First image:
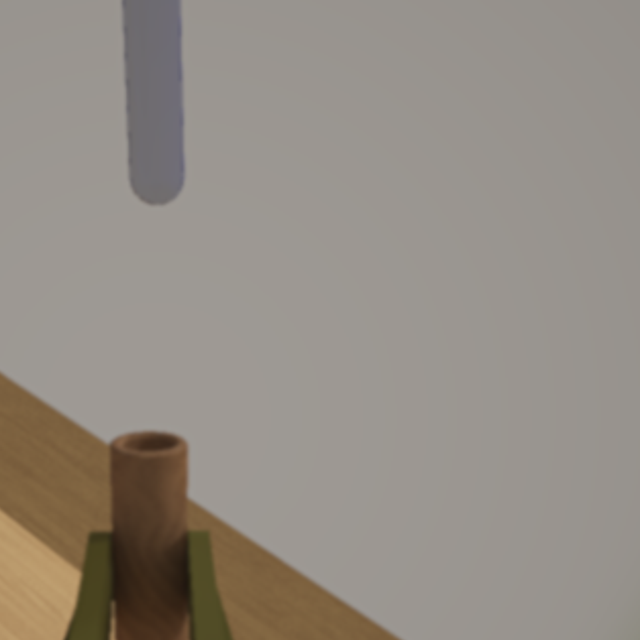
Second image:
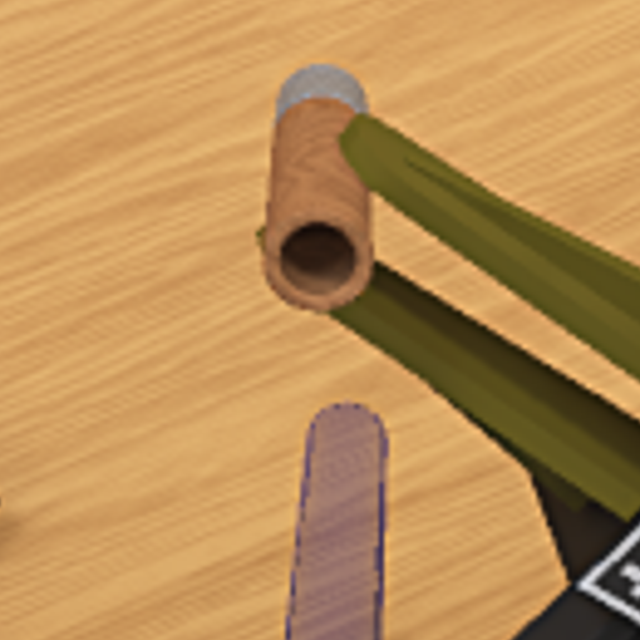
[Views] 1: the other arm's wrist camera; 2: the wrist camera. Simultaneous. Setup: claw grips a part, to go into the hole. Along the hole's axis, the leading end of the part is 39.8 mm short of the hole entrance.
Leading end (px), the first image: (157, 204)
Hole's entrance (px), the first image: (148, 441)
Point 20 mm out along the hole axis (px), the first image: (147, 327)
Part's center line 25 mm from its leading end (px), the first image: (152, 29)
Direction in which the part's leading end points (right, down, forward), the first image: [0.03, 0.97, 0.25]
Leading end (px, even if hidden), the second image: (348, 423)
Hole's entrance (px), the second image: (317, 262)
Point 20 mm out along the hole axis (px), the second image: (315, 335)
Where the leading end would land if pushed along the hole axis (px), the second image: (347, 266)
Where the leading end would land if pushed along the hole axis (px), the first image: (159, 447)
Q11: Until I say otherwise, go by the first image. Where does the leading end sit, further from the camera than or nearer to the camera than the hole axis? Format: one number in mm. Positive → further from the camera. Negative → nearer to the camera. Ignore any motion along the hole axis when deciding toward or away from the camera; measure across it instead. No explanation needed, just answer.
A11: -3.2
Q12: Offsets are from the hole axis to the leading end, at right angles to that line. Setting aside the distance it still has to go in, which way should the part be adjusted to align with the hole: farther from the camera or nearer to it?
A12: Farther
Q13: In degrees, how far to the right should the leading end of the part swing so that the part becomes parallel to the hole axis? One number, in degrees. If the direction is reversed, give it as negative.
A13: -1
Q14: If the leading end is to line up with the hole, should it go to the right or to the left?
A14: Left
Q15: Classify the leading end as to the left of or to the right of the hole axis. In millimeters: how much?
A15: Right, 1.8 mm
